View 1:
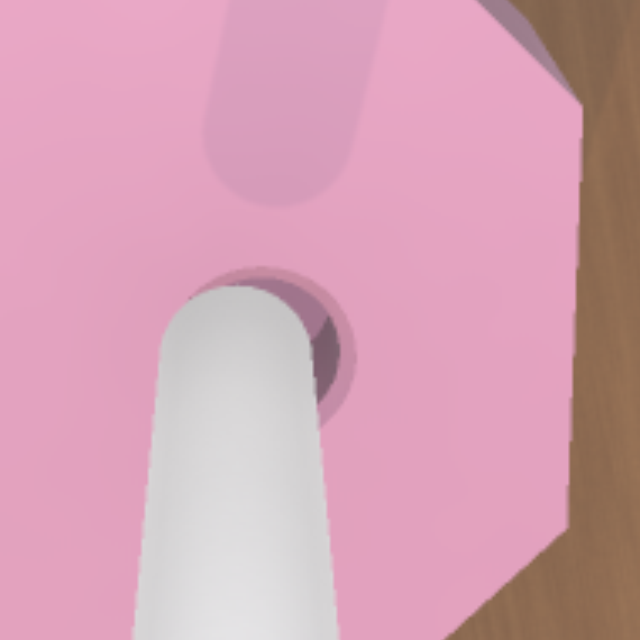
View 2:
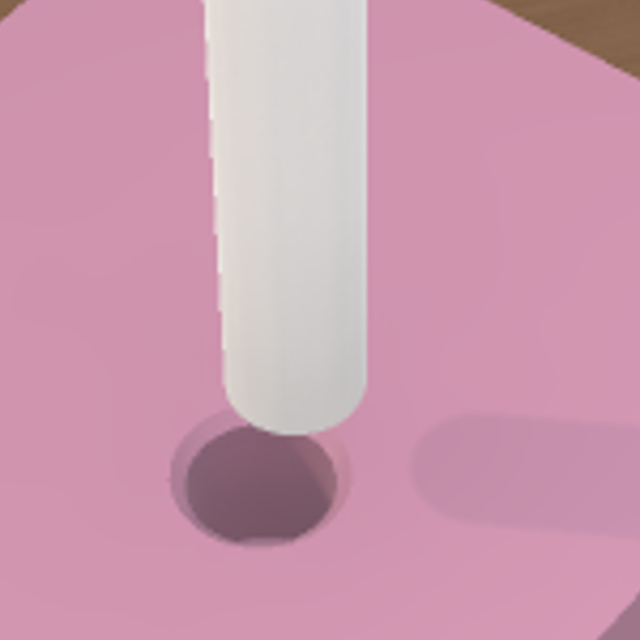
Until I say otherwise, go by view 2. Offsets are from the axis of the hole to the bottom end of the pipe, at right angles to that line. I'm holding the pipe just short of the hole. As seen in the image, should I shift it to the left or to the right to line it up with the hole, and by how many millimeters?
To the left, 3.4 mm

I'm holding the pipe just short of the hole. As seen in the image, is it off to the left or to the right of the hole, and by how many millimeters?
To the right, 3.4 mm

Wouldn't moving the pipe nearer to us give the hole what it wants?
Yes

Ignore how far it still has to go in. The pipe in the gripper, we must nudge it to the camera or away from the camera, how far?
To the camera, 2.4 mm.

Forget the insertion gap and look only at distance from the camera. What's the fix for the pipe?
Move it toward the camera.
